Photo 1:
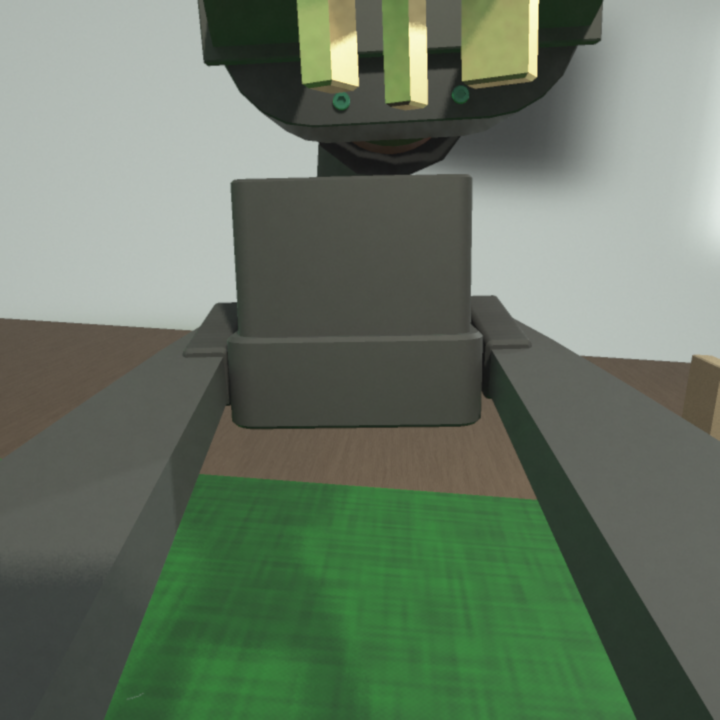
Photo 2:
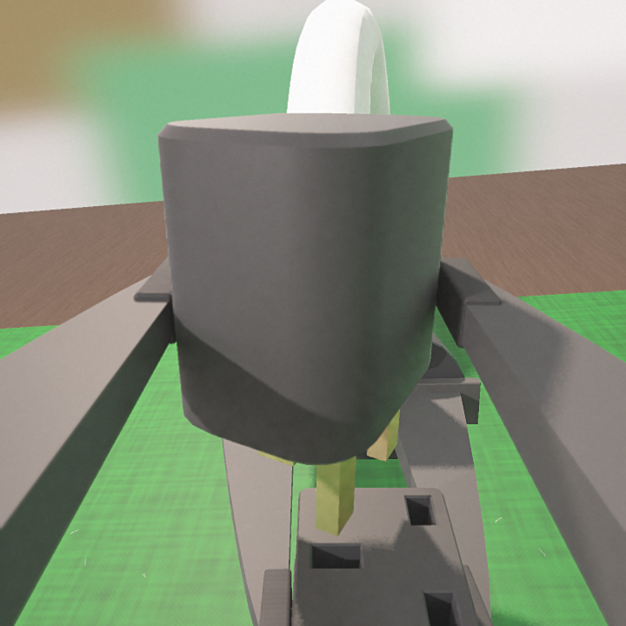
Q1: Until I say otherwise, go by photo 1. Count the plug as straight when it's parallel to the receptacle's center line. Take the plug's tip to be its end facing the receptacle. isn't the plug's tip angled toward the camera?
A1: no
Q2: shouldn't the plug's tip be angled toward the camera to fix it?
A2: yes
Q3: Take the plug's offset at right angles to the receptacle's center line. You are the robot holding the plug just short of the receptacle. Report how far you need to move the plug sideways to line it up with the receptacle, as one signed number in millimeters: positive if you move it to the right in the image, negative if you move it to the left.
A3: -11.7 mm
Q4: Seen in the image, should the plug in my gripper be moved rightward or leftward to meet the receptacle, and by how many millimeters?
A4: Leftward, 11.7 mm
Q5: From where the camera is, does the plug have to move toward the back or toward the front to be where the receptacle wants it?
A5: back
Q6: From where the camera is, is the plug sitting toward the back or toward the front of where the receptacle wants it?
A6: front
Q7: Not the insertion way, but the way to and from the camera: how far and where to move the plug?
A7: 10.6 mm farther from the camera
